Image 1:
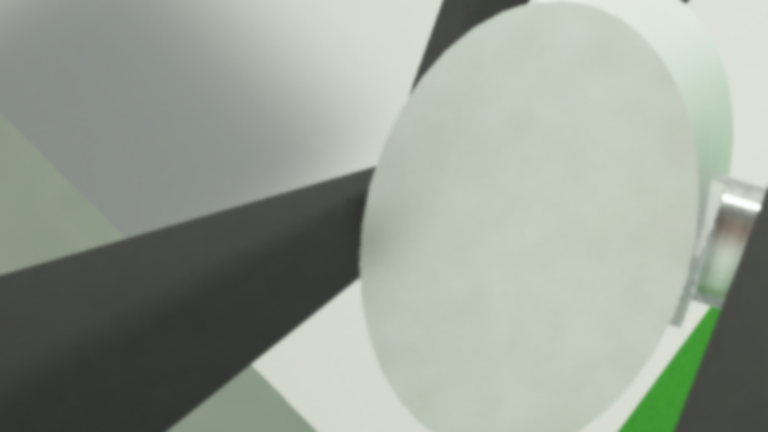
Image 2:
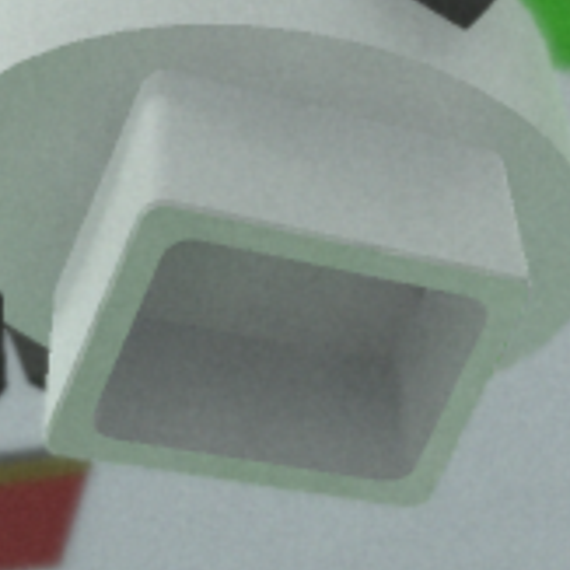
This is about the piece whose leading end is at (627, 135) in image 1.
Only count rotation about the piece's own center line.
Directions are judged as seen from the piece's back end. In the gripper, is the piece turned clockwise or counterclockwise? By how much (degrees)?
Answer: Clockwise, 17 degrees

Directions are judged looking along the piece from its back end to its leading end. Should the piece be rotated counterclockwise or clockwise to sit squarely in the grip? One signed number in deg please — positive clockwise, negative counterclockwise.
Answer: -17

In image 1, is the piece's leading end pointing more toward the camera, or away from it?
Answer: Away
